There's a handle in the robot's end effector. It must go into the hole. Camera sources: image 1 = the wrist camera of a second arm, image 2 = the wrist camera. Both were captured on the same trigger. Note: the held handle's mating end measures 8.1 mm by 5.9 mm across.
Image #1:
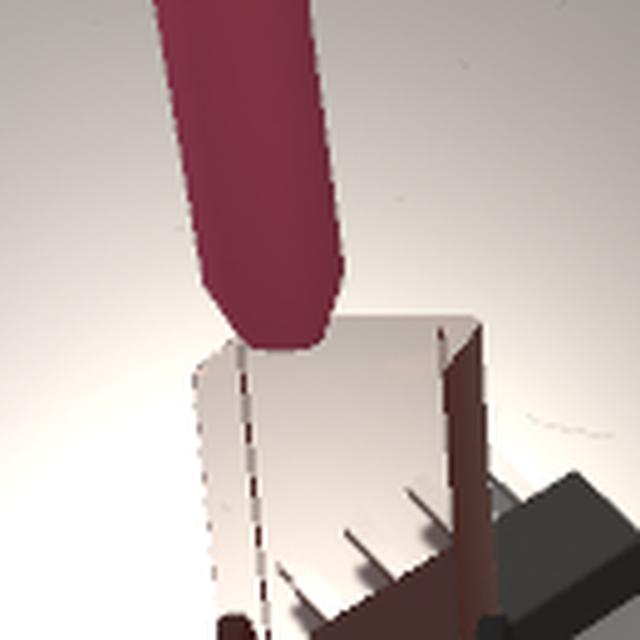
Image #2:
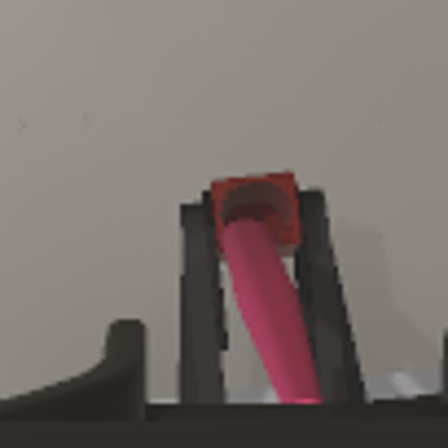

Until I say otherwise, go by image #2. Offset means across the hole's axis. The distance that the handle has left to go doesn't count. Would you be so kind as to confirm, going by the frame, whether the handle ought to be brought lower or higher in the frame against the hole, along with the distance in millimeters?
Higher, 3.9 mm

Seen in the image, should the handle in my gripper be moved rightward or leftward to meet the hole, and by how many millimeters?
Rightward, 1.9 mm

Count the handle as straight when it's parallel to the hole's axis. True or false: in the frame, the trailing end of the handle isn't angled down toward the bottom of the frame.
False

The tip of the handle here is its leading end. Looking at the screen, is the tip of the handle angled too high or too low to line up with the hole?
Too high

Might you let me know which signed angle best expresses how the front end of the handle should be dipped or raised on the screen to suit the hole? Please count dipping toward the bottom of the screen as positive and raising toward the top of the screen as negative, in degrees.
+13°

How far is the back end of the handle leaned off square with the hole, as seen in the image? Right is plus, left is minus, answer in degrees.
3°

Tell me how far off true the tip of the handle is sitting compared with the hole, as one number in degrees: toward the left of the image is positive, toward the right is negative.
3°
